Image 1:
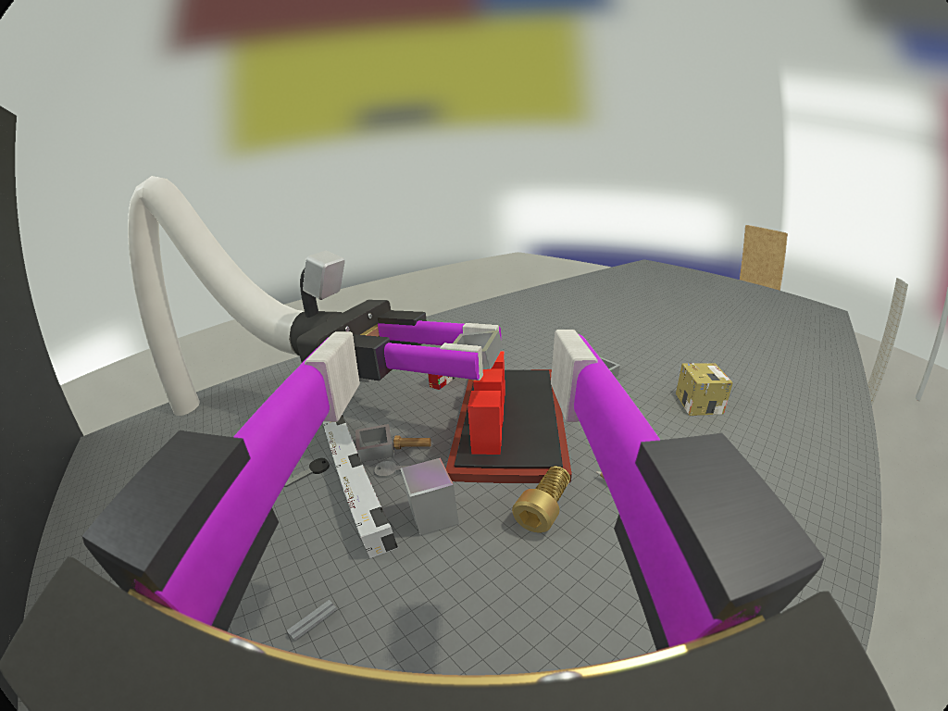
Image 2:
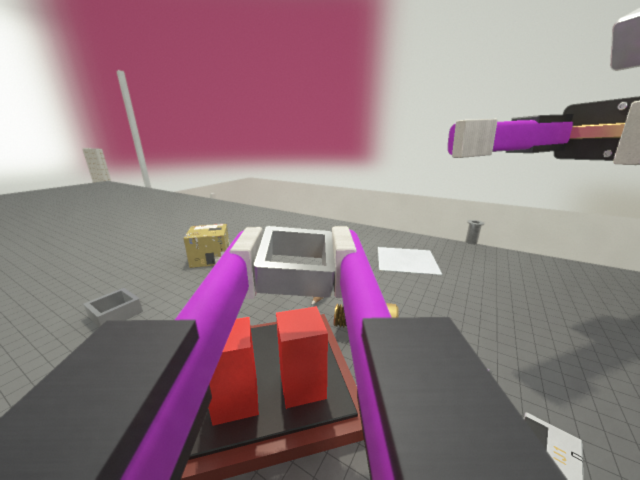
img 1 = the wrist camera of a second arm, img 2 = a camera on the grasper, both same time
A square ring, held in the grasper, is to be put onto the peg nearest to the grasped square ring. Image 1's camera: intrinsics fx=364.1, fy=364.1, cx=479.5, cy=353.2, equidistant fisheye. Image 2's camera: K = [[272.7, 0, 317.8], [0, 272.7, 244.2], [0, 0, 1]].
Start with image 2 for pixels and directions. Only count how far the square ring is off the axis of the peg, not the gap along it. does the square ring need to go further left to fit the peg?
no

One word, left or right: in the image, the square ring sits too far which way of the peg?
left

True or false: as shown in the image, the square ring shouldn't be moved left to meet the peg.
True

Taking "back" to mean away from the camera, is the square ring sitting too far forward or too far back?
too far forward

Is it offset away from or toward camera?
Toward

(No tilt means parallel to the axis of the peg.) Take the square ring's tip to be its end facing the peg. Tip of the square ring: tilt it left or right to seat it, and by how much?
Right by 5°

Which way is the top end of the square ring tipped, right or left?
It's tipped right.

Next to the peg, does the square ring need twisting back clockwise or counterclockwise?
counterclockwise

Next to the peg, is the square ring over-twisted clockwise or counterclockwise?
clockwise

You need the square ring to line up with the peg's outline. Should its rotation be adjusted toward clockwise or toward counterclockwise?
It should be adjusted toward counterclockwise.

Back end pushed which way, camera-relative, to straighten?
Away from the camera.

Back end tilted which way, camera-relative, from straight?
Toward the camera.
